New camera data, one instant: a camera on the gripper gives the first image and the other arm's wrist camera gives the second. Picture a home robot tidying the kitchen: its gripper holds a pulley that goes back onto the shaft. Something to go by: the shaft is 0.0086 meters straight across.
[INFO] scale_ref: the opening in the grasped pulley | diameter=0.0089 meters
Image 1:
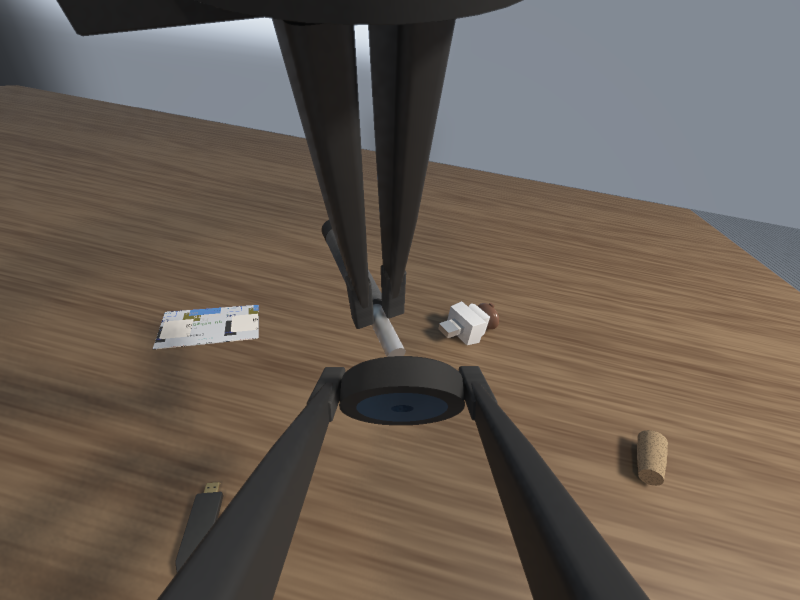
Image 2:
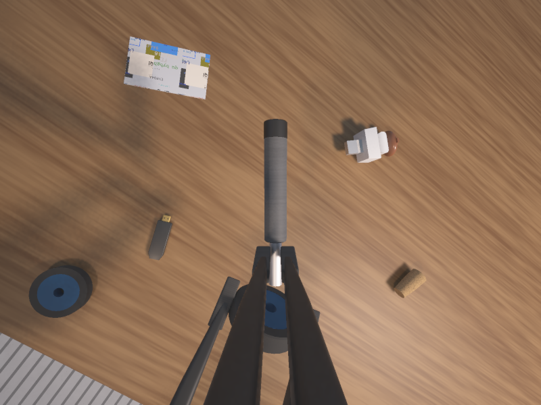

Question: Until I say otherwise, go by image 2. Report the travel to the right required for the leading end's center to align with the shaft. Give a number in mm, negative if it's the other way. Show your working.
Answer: Leading end at (270, 307), shaft at (275, 283)
Gap along the axis ≈ 14.6 mm
Pushed straight on, it lands at (270, 285)
Its miss has a component of 5.4 px to the left
Scale that way ≈ 1.54 px/mm
Offset = 5.4 / 1.54 = 3.5 mm
=> 3.5

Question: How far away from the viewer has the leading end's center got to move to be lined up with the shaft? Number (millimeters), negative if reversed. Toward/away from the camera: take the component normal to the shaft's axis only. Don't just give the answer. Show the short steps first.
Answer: Image 2: leading end at (270, 307), shaft at (275, 283)
Image 1: leading end at (402, 380), shaft at (396, 354)
Let g be the gap along the axis, d the offset away from image 2's camera, and s the offset to the right in image 2
s ≈ -3.5 mm
In image 2 it looks 14.6 mm out along the axis: 0.92 g - 0.39 d = 14.6
In image 1 it looks 10.4 mm out along the axis: 0.84 g + 0.52 d + 0.12 s = 10.4
Solving: g = 14.7 mm, d = -2.9 mm
=> 2.9

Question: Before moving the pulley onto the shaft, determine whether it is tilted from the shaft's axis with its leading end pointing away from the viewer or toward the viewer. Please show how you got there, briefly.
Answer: Leading end at (270, 307)
10 mm back along its center line: (264, 319)
If it were straight, that would be at (270, 321)
The difference has a component of 1.4 px away from the viewer
At about 0.86 px/mm, that's 1.4 / 0.86 = 1.6 mm
Its back end leans asin(1.6 / 10) = 9° that way, so its leading end points toward the viewer
=> Toward

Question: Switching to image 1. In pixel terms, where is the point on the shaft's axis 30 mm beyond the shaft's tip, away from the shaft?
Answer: (426, 413)

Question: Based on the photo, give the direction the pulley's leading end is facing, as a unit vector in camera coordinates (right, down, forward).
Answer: [-0.01, -0.83, 0.55]

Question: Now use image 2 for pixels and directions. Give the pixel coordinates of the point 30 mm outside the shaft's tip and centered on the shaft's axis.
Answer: (275, 327)

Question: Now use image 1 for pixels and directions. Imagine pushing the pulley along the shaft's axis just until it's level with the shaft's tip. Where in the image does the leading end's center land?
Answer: (388, 353)
